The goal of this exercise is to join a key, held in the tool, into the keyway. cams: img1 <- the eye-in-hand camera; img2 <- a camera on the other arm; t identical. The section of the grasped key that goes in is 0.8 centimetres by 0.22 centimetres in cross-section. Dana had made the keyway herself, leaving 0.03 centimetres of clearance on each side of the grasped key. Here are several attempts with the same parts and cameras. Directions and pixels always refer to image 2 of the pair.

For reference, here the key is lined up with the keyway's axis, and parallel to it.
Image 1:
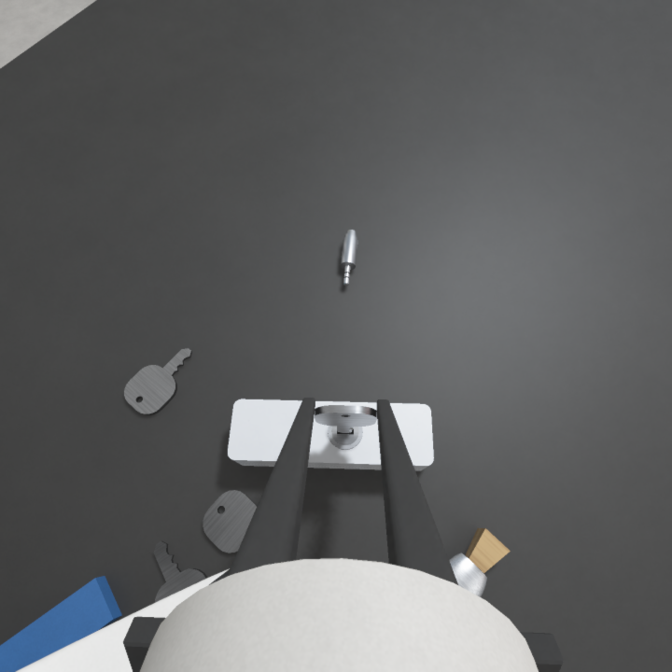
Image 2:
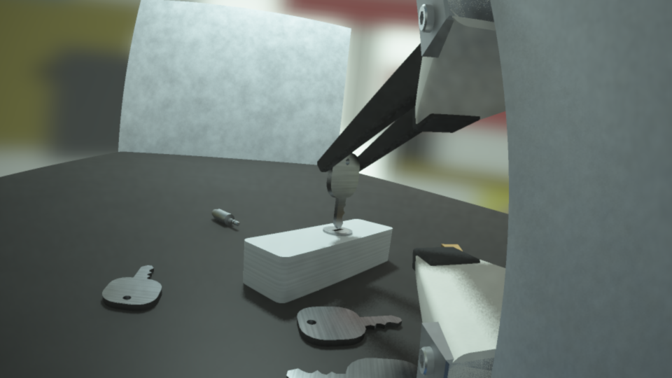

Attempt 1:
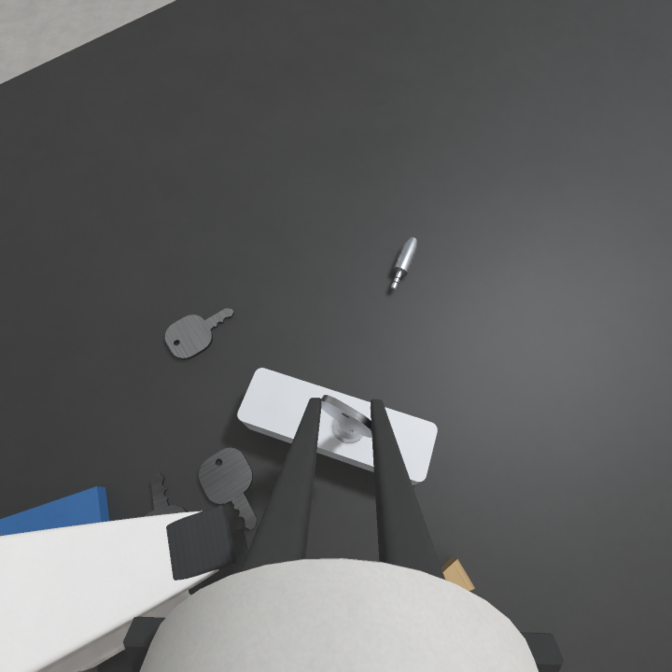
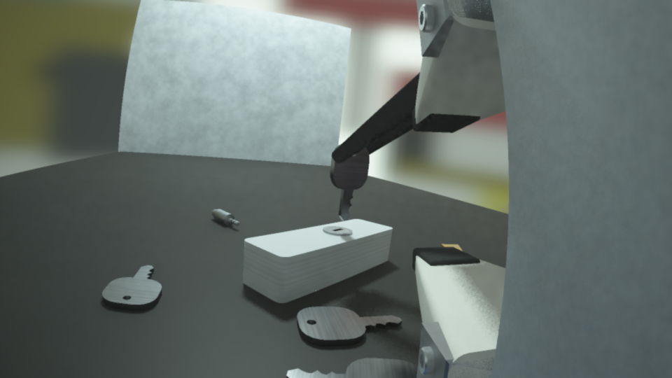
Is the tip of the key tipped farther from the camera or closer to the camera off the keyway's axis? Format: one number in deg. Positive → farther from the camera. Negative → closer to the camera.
0
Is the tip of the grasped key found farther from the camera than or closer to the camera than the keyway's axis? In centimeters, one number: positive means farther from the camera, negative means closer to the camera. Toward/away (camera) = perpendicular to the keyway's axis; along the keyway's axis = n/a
-0.23
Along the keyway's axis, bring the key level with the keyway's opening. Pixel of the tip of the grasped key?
[342, 231]
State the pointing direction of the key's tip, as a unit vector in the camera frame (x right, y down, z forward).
[-0.11, 0.99, 0.13]

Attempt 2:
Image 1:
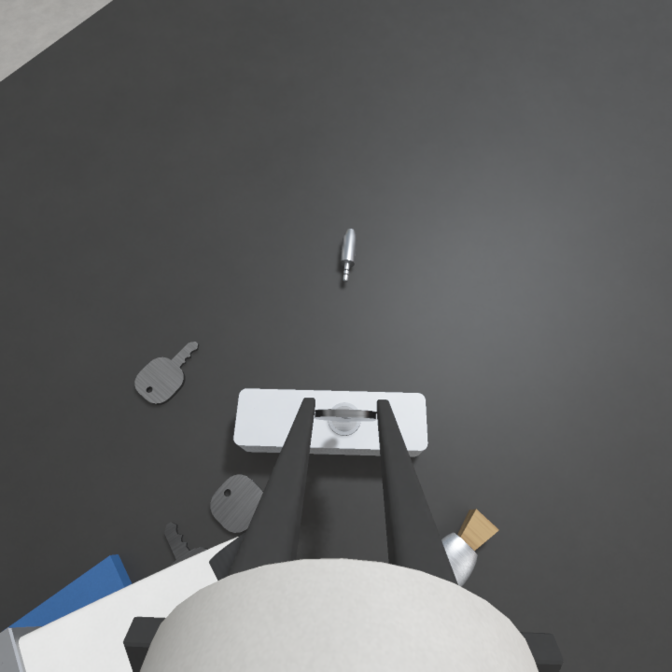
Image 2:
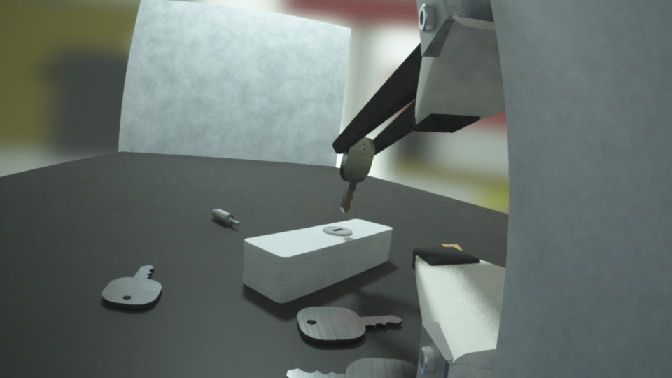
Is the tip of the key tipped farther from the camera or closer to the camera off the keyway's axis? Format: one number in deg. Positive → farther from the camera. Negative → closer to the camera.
4
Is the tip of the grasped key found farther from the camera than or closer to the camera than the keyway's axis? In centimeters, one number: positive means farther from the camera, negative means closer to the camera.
-0.21
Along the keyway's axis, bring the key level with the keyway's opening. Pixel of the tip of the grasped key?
[342, 231]
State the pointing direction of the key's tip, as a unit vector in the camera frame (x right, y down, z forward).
[-0.24, 0.95, 0.20]

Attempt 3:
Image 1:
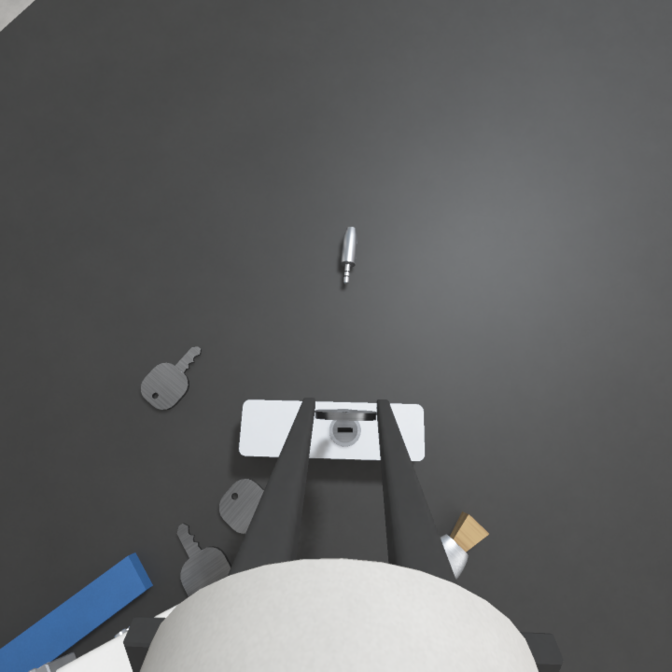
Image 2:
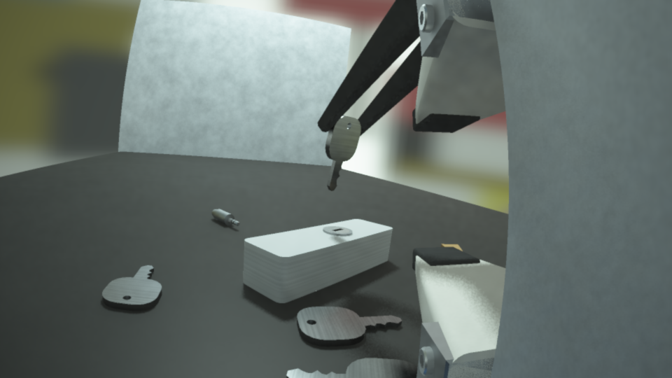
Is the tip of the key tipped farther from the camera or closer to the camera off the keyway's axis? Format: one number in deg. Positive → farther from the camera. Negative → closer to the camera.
5
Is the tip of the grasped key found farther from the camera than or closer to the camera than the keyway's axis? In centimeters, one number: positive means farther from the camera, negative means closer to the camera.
0.47
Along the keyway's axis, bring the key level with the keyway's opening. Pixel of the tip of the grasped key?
[327, 226]
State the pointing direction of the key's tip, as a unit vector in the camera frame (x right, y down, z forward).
[-0.23, 0.95, 0.22]

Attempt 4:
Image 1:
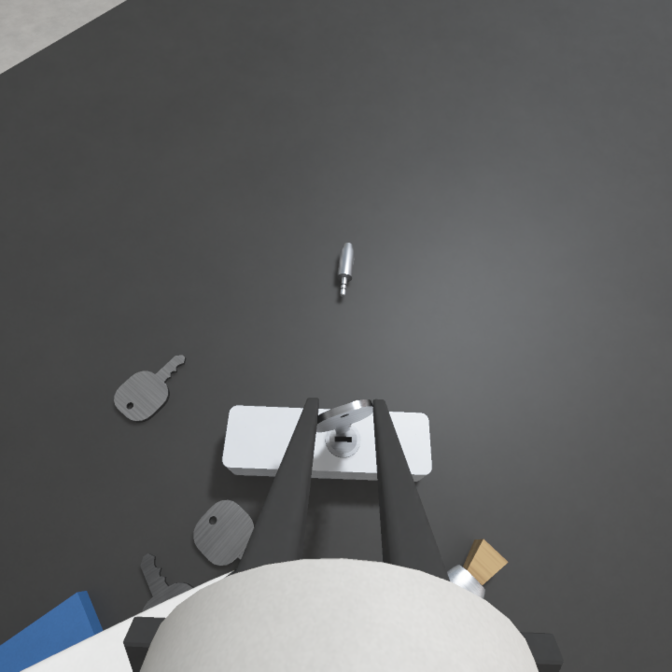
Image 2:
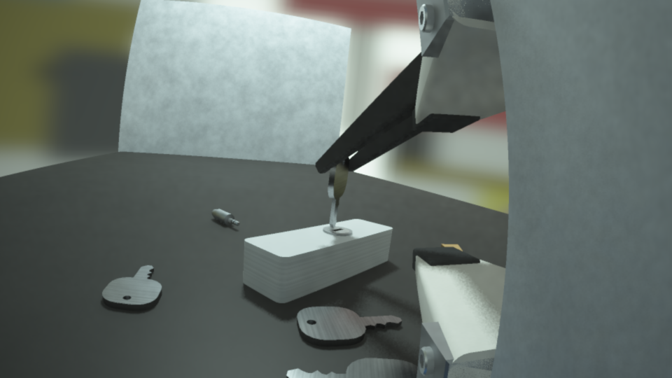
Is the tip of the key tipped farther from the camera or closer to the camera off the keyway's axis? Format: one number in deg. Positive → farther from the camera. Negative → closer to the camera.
4
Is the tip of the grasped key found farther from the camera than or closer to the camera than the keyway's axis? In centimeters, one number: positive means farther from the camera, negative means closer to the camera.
0.24
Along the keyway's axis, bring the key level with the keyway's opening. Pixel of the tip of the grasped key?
[332, 228]
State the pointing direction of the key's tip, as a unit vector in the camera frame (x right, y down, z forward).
[-0.12, 0.97, 0.20]
